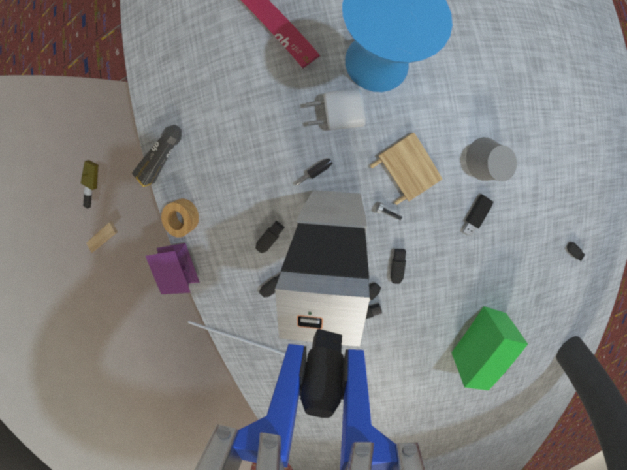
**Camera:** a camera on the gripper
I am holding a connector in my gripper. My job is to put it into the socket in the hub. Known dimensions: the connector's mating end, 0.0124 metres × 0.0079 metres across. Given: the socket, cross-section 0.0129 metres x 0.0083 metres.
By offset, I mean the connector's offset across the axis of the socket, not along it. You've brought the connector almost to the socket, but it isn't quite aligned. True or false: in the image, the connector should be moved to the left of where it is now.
True
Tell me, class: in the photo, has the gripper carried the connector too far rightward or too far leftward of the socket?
It has carried it too far rightward.
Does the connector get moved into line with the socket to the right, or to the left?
left
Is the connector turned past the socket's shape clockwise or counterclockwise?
clockwise
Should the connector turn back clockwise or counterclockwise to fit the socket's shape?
counterclockwise
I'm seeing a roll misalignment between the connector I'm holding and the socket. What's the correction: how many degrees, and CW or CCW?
14.2° CCW
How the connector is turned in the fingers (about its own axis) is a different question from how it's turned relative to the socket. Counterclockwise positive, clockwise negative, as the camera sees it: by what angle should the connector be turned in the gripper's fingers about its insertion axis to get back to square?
14.2°
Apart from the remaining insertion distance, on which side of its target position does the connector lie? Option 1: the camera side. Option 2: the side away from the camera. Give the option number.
1
